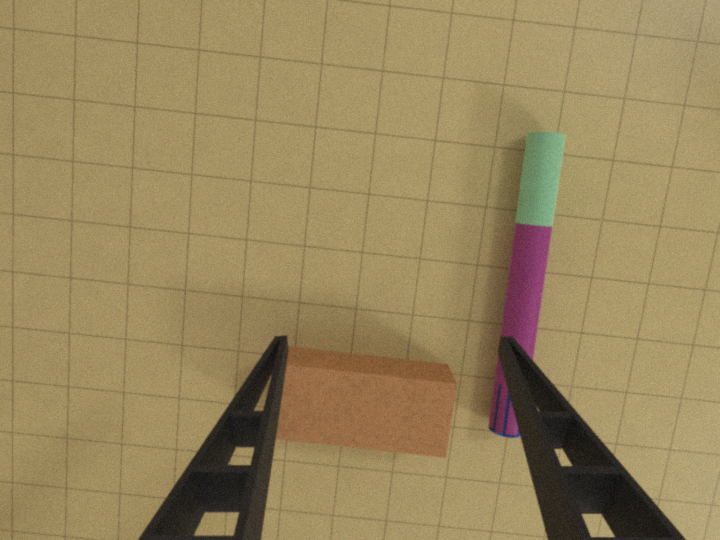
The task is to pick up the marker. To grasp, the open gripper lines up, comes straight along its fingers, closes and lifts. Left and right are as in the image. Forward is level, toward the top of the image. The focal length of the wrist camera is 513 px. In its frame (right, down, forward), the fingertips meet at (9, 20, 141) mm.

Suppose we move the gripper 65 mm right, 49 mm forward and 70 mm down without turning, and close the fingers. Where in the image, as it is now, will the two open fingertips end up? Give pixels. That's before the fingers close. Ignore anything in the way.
(474, 171) and (622, 171)

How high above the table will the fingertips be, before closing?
37 mm

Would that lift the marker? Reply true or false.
false

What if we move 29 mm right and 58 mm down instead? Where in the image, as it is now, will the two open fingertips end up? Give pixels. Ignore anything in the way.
(385, 298) and (535, 298)
